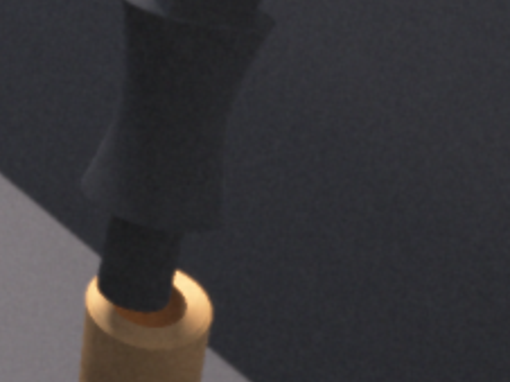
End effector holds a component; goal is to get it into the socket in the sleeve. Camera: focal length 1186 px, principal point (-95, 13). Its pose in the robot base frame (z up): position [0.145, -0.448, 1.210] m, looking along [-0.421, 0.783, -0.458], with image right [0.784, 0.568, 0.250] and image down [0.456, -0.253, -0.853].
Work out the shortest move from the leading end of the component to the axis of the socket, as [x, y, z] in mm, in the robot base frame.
[0.7, 2.0, 0.5]

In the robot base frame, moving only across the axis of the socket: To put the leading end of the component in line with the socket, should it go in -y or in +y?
+y

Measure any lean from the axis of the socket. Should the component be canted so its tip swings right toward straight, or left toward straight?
Right

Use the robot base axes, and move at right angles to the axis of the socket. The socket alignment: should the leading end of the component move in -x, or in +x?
+x

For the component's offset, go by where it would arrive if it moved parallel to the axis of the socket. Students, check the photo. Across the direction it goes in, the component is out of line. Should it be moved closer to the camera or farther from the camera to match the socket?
Farther

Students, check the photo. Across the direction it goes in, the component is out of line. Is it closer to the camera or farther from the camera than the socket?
Closer

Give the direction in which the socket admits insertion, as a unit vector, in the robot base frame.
[0.20, 0.16, -0.97]

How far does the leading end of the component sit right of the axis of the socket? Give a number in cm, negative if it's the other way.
-0.1

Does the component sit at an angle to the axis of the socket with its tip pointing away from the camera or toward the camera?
toward

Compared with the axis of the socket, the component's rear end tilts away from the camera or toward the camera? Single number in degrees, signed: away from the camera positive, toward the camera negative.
15

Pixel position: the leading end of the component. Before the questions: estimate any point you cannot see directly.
(131, 294)

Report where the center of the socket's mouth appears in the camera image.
(148, 300)

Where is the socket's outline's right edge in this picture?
(187, 307)

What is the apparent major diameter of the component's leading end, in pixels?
76 px

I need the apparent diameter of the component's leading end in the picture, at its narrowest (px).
33 px

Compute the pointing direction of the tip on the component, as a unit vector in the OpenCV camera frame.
[-0.15, 0.95, 0.27]

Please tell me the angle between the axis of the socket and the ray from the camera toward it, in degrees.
48°

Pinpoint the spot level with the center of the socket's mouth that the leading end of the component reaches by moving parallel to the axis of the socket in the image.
(129, 310)
